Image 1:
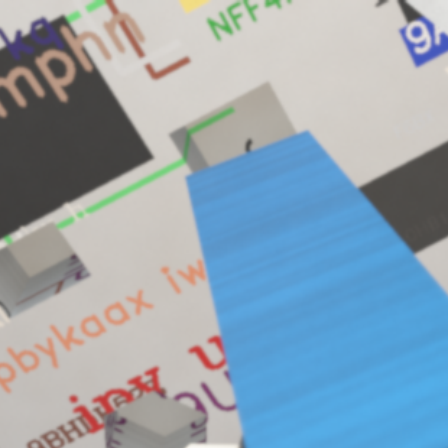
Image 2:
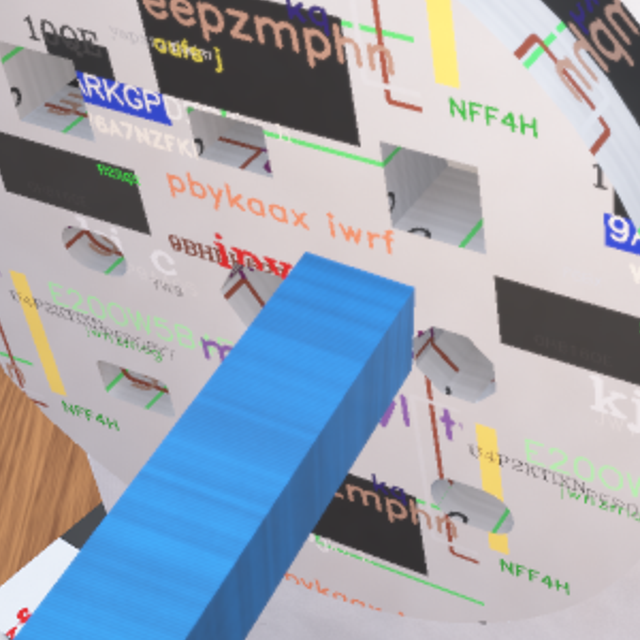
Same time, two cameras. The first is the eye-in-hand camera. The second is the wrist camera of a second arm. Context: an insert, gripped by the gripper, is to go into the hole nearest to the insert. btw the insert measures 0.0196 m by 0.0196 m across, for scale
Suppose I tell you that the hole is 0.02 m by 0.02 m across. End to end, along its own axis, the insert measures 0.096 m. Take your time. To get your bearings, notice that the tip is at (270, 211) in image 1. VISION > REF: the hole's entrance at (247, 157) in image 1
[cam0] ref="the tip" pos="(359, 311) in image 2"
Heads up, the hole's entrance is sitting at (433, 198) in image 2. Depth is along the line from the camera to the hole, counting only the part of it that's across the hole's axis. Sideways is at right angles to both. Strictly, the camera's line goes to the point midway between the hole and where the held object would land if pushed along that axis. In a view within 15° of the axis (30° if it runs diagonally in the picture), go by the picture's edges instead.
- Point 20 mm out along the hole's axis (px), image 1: (248, 189)
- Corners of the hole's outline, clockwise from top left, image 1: (168, 134), (268, 81), (322, 179), (226, 229)
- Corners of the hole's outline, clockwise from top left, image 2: (379, 140), (477, 167), (486, 254), (392, 227)
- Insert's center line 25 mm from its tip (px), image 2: (288, 415)
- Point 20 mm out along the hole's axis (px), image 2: (374, 264)
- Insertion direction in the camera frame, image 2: [0.42, -0.57, 0.70]
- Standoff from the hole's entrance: 29.2 mm
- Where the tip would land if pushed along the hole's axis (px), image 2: (446, 211)
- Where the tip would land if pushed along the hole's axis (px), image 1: (265, 161)
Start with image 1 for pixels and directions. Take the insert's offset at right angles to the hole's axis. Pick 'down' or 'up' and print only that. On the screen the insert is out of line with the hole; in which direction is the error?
down
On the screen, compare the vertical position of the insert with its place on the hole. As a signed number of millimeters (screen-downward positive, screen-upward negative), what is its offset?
+1.0 mm
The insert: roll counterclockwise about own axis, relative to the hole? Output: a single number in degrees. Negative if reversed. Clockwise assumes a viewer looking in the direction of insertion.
-8
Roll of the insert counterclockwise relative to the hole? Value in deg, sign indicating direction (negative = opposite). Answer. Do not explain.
-8
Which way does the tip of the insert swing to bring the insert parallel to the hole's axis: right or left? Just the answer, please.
Right
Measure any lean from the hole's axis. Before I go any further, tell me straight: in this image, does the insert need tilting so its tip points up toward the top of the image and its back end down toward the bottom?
Yes
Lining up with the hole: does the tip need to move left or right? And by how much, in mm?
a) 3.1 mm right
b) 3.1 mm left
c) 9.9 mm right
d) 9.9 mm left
b
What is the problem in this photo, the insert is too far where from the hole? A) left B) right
B
